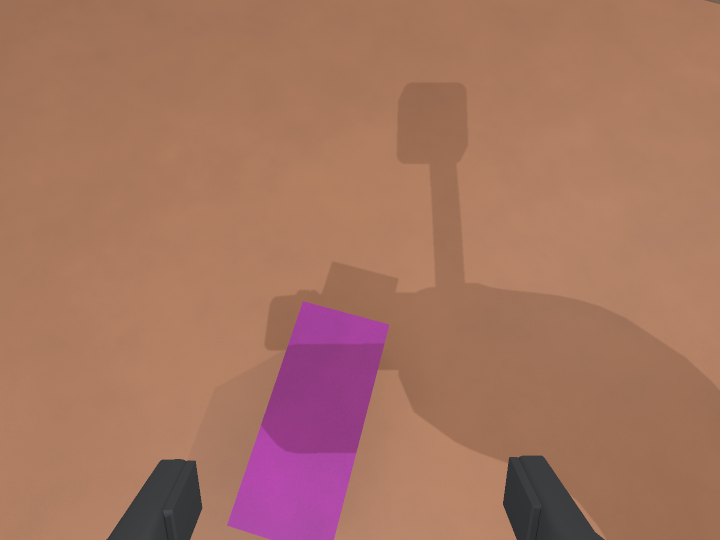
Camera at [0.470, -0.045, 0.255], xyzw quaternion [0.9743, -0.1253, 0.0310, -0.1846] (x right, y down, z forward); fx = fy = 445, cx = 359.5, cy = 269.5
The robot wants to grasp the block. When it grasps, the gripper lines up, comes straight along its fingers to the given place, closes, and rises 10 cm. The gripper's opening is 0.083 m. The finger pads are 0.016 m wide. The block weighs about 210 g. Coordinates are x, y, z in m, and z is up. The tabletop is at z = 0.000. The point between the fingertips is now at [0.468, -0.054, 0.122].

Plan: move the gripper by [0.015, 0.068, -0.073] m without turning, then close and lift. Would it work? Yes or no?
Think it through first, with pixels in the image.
Open fingertips: [262, 311] and [435, 310]
Their height above the table: 0.049 m
Way in: clear.
The fingers overlap it by 0.025 m from their tips.
Width at the pads: 0.043 m
Once gripped, the pads press on it about 10° from head-on.
Weight: about 210 g
Center of mass: [320, 420]
The pads can hold that.
Answer: Yes

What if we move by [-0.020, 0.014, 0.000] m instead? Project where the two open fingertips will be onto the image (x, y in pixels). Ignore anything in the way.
[120, 448] and [420, 445]

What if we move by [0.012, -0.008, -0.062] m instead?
[282, 485] and [491, 482]

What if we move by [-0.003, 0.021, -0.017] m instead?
[198, 412] and [456, 409]

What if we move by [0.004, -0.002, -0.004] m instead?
[220, 484] and [517, 481]

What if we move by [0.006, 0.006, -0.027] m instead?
[242, 453] and [490, 451]

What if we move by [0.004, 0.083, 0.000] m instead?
[180, 217] and [426, 217]
